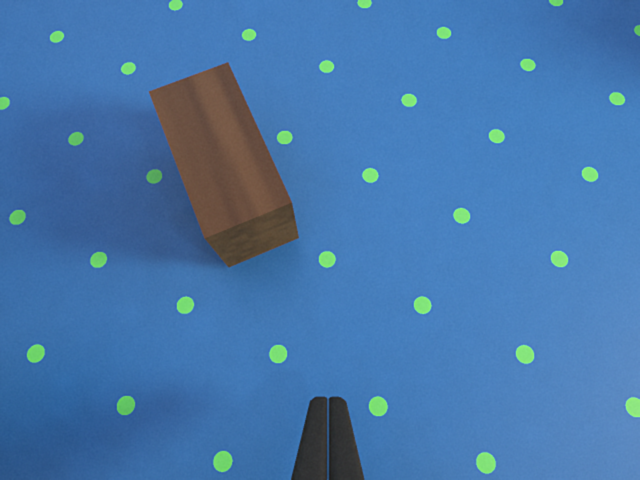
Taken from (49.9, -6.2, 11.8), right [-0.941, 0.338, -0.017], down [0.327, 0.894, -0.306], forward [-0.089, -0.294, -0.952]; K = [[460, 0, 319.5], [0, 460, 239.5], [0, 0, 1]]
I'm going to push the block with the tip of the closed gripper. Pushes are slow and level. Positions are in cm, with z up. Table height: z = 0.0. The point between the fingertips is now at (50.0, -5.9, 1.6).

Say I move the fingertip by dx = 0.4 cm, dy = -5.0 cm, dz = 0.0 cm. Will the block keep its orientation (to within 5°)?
Yes.
